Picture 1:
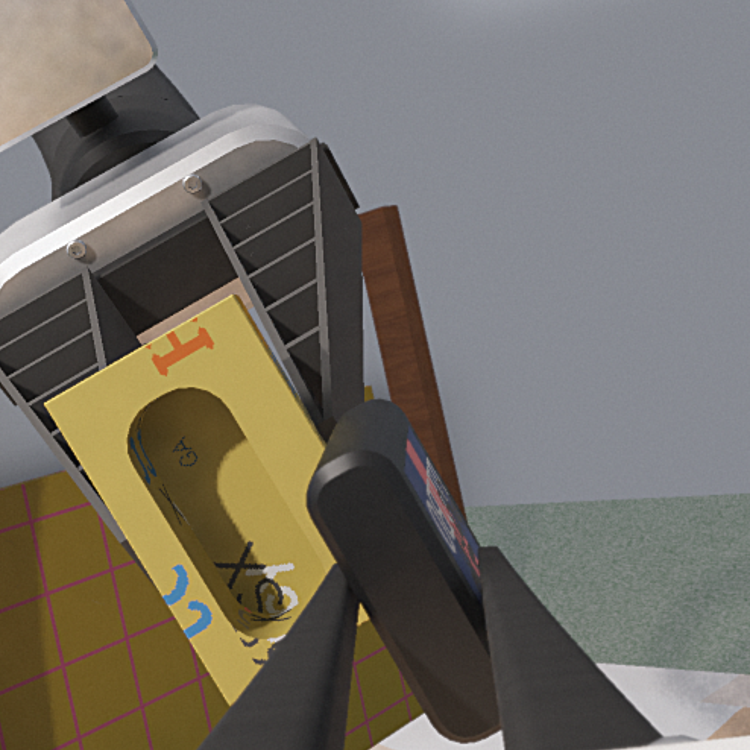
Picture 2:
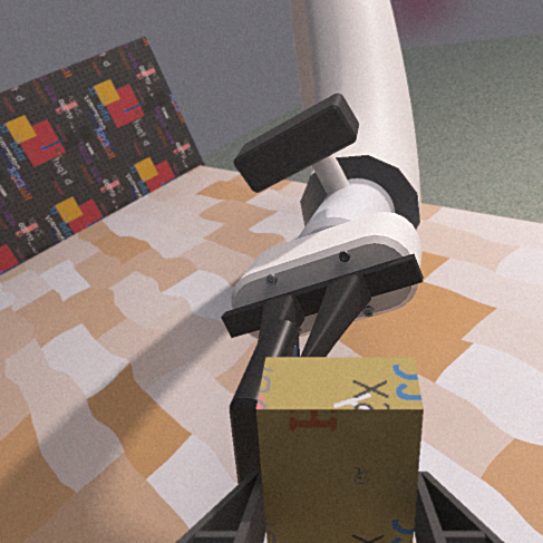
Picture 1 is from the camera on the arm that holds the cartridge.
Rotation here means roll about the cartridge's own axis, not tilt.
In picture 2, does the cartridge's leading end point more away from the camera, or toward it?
Toward

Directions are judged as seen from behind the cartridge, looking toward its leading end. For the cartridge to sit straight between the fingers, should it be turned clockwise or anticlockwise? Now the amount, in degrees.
Clockwise, 23.0 deg

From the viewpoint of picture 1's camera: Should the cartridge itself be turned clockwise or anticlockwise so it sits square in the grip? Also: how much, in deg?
Clockwise, 23.0 deg

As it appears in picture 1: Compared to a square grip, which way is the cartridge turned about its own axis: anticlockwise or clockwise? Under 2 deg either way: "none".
Anticlockwise

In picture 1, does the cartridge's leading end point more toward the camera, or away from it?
Away
